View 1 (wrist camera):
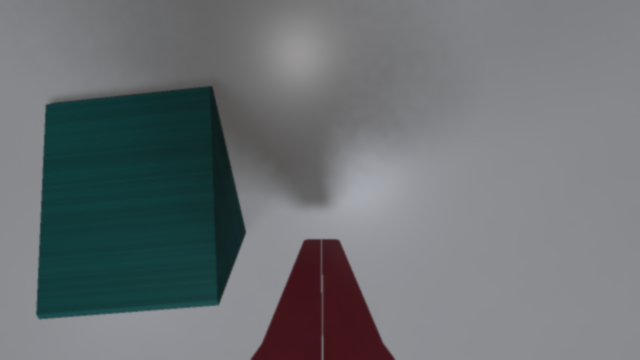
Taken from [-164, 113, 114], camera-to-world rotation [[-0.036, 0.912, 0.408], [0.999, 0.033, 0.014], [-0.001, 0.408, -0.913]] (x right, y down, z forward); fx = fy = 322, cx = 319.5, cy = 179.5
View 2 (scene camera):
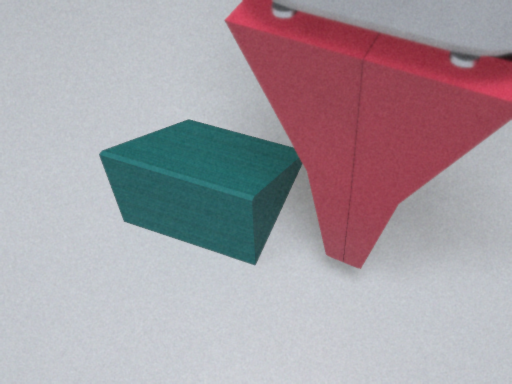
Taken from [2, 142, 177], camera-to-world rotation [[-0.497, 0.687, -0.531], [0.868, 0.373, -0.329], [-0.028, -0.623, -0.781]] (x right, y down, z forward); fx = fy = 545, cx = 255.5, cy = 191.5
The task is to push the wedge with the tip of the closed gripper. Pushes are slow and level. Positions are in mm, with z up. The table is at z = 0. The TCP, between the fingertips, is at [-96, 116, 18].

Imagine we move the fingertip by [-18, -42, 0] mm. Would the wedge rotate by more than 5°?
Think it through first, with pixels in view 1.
The push goes from [321, 243] to [196, 195].
In view 1, it goes mostly left.
The center of mass is at [147, 210]. Projected to the push's height, it's at [141, 216].
The push's line passes above the center of mass.
Pushing left, above the center of mass, turns it counterclockwise.
Answer: Yes

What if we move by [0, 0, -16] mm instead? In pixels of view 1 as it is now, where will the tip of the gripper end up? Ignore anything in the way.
[321, 220]
